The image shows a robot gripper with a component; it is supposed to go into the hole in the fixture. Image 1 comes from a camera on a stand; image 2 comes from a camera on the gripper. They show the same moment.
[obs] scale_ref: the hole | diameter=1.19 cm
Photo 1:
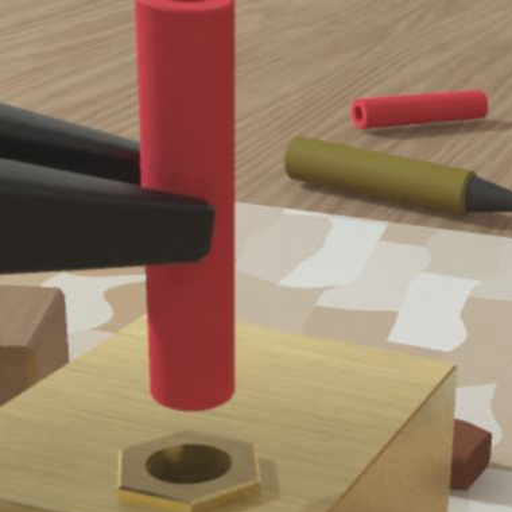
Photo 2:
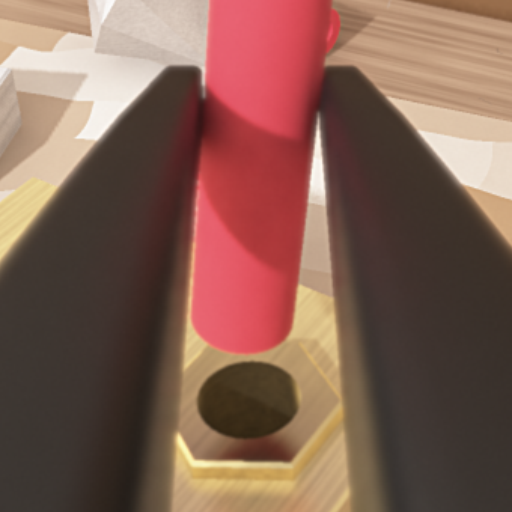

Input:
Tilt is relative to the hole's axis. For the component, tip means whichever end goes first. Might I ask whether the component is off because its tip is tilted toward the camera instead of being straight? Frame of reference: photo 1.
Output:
No
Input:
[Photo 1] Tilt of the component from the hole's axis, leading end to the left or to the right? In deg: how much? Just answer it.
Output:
0 degrees
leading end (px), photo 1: (192, 388)
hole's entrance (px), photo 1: (189, 463)
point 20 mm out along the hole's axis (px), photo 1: (185, 335)
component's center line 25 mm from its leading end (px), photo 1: (189, 227)
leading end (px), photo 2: (242, 316)
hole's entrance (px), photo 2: (248, 398)
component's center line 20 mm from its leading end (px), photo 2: (255, 169)
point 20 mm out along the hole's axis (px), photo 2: (237, 263)
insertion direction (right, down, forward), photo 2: [0.05, 0.85, 0.53]
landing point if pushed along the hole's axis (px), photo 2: (248, 393)
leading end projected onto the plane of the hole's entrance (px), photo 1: (194, 463)
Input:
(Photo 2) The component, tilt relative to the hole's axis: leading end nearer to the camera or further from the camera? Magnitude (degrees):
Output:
further, 1 degree
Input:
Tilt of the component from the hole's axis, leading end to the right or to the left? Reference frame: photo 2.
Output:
left
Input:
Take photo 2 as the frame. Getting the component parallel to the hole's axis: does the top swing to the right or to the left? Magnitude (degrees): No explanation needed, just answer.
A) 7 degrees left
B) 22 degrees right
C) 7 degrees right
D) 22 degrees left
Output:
A
